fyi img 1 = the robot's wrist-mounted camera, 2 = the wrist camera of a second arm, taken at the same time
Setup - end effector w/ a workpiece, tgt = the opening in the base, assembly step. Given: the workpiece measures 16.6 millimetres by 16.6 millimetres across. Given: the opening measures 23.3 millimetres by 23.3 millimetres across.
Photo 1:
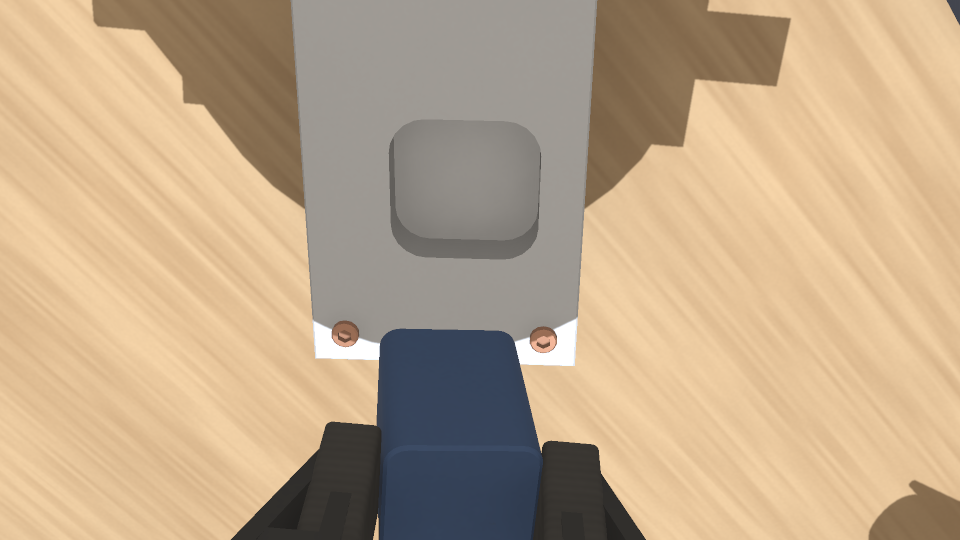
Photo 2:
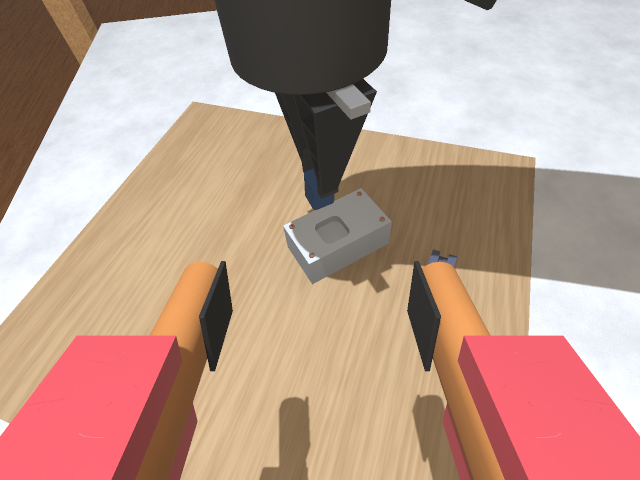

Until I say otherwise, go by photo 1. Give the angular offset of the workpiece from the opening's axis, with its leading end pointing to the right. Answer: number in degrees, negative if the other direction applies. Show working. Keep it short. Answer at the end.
Leading end at (444, 385)
20 mm back along its center line: (457, 487)
If it were straight, that would be at (432, 487)
The difference has a component of 24.6 px to the right
At about 9.22 px/mm, that's 24.6 / 9.22 = 2.7 mm
Its tail end leans asin(2.7 / 20) = 8° that way, so its leading end points to the left
Answer: -8
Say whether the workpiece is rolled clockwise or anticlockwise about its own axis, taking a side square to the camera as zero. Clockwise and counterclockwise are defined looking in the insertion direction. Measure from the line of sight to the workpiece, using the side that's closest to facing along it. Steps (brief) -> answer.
Across its leading end, its midline runs from (377, 384) to (510, 386)
Square to the camera, that would run from (378, 393) to (510, 376)
So it's rolled about 10° clockwise
Answer: clockwise
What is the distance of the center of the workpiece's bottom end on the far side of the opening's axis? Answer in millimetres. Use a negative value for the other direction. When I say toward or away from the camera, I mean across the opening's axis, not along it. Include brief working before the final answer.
Photo 1: leading end at (444, 385), opening at (464, 191)
Photo 2: leading end at (319, 198), opening at (332, 229)
Let g be the gap along the axis, d the offset away from photo 1's camera, and s the offset to the right in photo 1
s ≈ 0.5 mm
In photo 1 it looks 24.2 mm out along the axis: 0.4 g + 0.92 d = 24.2
In photo 2 it looks 22.4 mm out along the axis: 0.61 g - 0.3 d - 0.73 s = 22.4
Solving: g = 41.4 mm, d = 8.3 mm
Answer: 8.3
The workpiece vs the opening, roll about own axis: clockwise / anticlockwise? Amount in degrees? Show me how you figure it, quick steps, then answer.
Across its leading end, its midline runs from (377, 384) to (510, 386)
Matched to the opening, that would run from (377, 388) to (510, 382)
So it's rolled about 4° clockwise
Answer: 4° clockwise
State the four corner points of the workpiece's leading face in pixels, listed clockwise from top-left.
(380, 326), (516, 329), (504, 440), (375, 439)
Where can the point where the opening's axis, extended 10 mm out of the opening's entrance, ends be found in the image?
(461, 218)
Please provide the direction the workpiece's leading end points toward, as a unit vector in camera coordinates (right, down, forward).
[-0.10, -0.46, 0.88]
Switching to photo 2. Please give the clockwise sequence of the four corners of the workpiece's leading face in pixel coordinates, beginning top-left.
(303, 193), (324, 185), (335, 202), (314, 211)
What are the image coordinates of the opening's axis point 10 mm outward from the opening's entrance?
(331, 221)
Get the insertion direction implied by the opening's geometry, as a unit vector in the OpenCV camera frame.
[0.06, 0.59, 0.81]
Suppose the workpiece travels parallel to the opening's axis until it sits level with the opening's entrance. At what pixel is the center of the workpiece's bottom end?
(322, 233)
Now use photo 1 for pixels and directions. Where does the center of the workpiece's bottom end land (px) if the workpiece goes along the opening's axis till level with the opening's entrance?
(462, 239)
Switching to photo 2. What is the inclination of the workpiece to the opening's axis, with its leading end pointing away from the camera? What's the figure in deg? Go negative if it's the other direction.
7
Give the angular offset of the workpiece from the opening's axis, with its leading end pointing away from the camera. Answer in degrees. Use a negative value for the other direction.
7
